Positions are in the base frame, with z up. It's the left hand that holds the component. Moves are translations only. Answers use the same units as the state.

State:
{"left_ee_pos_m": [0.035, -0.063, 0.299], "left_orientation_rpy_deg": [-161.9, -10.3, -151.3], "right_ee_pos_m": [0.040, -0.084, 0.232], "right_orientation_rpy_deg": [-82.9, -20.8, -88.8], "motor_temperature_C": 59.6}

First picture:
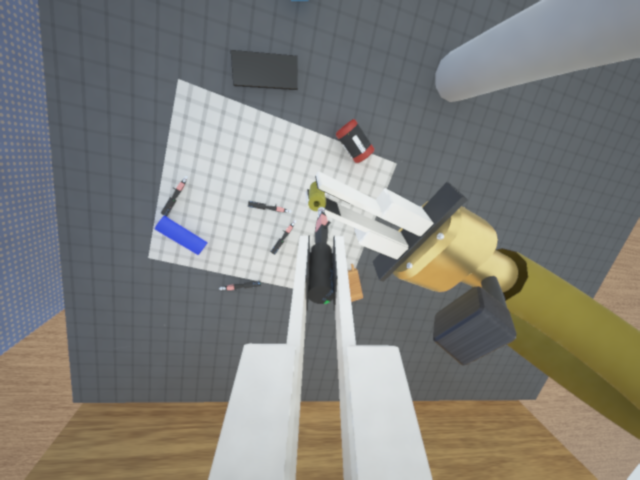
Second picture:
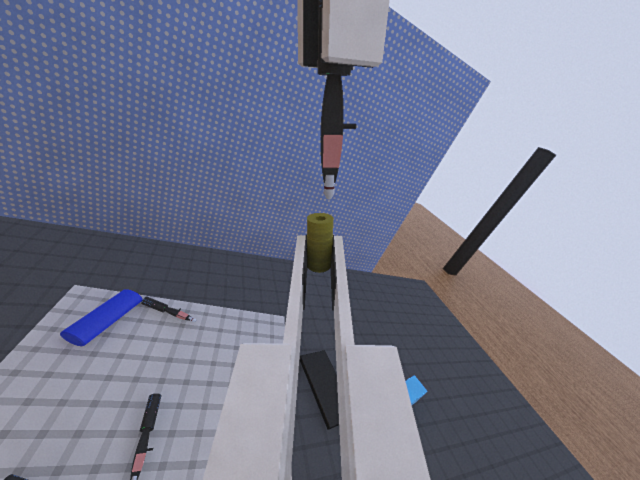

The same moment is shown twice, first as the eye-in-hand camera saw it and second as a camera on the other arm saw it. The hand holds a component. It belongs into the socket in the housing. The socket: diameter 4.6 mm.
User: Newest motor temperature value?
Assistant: 59.6 C
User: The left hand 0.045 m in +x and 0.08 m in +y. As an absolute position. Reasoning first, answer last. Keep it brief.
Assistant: Now at [0.035, -0.063, 0.299]
Move by [0.045, 0.080, 0.000]
x: 0.035 + 0.045 = 0.080
y: -0.063 + 0.080 = 0.017
z: 0.299 + 0.000 = 0.299
Final answer: [0.080, 0.017, 0.299]
